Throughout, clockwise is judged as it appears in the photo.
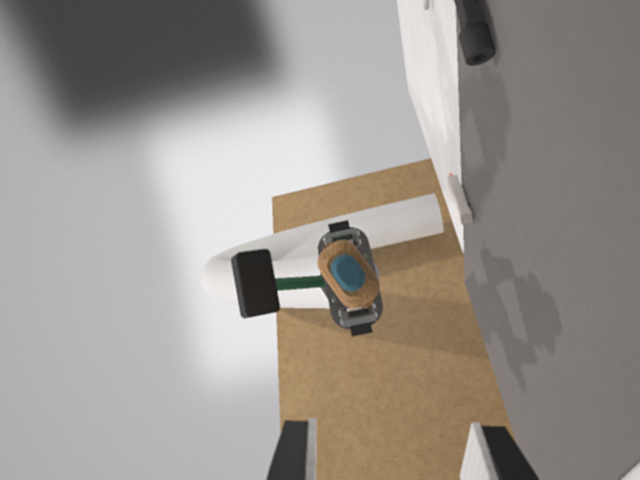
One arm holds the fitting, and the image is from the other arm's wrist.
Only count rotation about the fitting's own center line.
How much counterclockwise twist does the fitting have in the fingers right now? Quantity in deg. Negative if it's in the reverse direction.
+23.5

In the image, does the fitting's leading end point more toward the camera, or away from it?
Toward

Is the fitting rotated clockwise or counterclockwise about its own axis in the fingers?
Counterclockwise
